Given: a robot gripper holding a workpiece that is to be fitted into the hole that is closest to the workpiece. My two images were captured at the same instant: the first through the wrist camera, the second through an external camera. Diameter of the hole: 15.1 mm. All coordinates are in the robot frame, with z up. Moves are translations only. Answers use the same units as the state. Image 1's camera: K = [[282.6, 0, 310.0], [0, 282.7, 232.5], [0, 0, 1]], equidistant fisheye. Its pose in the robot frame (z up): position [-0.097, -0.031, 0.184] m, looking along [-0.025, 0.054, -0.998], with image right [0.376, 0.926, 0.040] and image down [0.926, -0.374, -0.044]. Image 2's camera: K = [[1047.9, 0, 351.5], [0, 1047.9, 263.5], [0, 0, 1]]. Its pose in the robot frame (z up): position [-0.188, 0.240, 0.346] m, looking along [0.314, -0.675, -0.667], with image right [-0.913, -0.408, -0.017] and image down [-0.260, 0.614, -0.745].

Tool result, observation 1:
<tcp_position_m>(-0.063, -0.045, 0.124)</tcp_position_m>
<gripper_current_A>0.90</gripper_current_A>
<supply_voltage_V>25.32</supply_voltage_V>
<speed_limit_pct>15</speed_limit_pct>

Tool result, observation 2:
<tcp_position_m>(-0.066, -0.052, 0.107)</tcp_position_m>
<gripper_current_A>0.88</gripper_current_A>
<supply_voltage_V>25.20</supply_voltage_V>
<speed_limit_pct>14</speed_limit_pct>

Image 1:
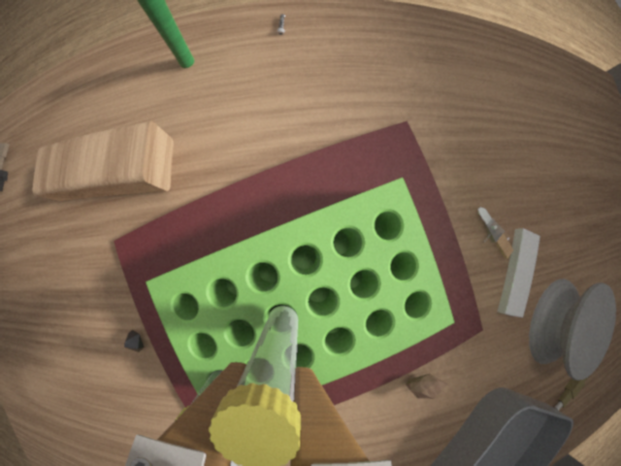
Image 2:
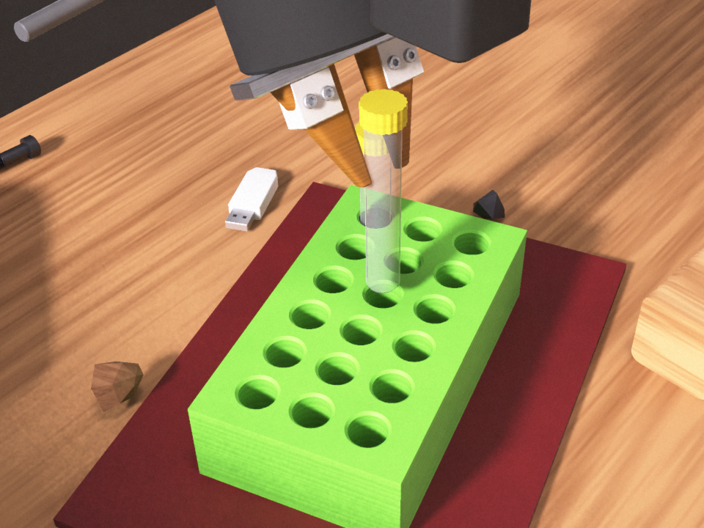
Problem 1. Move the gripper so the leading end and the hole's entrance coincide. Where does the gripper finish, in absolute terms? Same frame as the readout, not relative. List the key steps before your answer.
Now at (-0.066, -0.052, 0.107)
Move by (0.001, -0.002, -0.009)
x: -0.066 + 0.001 = -0.065
y: -0.052 - 0.002 = -0.054
z: 0.107 - 0.009 = 0.098
=> (-0.065, -0.054, 0.098)
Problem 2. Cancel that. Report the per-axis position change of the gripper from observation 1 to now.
(-0.003, -0.007, -0.017)
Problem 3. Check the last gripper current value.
0.88 A
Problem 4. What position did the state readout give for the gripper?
(-0.066, -0.052, 0.107)
